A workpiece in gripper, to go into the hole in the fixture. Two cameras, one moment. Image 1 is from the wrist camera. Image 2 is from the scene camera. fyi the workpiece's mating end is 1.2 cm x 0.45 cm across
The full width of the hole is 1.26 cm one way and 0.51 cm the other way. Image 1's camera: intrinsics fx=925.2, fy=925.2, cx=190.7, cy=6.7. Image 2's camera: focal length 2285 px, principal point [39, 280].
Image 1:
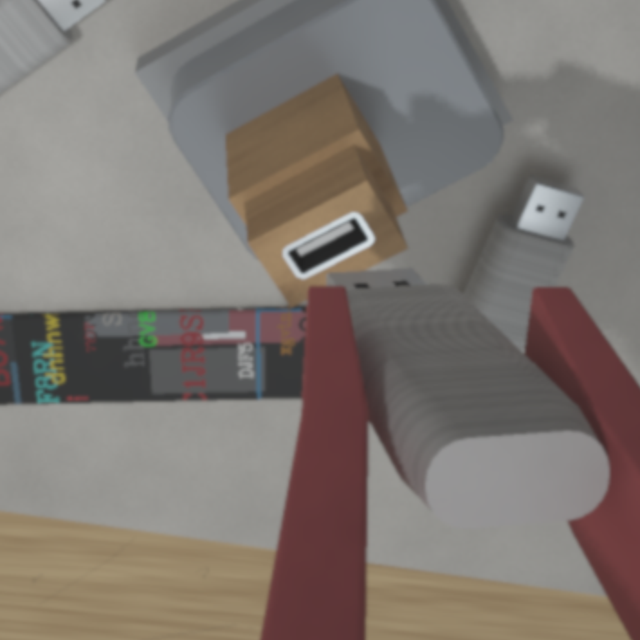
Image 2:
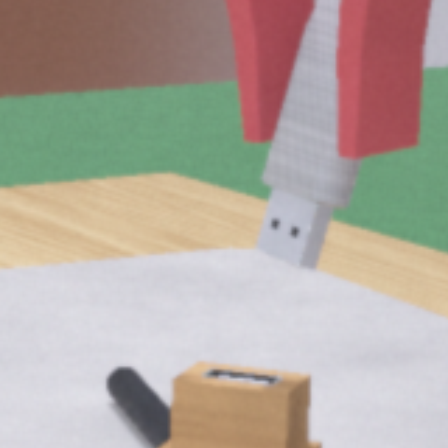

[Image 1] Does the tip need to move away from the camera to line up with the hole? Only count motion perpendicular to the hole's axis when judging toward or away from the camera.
Yes
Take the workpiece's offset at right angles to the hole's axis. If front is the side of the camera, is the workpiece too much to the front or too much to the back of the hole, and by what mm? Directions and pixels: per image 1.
Too much to the front, 6.0 mm.
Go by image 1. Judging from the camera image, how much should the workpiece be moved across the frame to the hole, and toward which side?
4.4 mm toward the left
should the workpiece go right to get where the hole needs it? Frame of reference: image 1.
no
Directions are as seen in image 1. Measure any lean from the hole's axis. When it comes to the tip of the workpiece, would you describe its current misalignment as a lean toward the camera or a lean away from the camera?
Away
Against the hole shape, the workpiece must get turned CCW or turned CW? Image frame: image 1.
CCW
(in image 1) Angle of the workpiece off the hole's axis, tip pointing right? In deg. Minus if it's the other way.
-9
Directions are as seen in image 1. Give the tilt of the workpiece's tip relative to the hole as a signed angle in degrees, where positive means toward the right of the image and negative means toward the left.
-9°
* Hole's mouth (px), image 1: [328, 245]
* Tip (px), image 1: [369, 285]
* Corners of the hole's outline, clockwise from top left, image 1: [285, 251], [355, 215], [370, 240], [301, 275]
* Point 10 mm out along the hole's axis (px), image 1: [336, 282]
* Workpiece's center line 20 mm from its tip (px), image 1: [417, 348]
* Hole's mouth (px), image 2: [242, 376]
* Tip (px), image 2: [284, 260]
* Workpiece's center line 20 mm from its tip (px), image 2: [316, 152]
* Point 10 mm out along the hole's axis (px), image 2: [243, 322]
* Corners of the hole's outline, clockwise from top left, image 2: [204, 376], [213, 369], [279, 377], [271, 384]
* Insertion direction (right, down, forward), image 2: [-0.01, 0.98, 0.22]
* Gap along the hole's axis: 21.1 mm
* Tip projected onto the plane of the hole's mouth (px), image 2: [280, 374]
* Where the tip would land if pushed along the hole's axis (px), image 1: [346, 207]
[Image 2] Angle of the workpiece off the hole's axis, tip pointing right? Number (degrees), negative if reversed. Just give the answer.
-14
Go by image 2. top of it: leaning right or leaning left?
right
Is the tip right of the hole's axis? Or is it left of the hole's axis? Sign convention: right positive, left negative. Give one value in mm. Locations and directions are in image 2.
+6.9
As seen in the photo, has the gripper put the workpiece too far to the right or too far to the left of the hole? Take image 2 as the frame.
It has put it too far to the right.
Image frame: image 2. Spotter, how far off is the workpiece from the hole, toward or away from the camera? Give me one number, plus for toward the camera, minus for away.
-2.6 mm
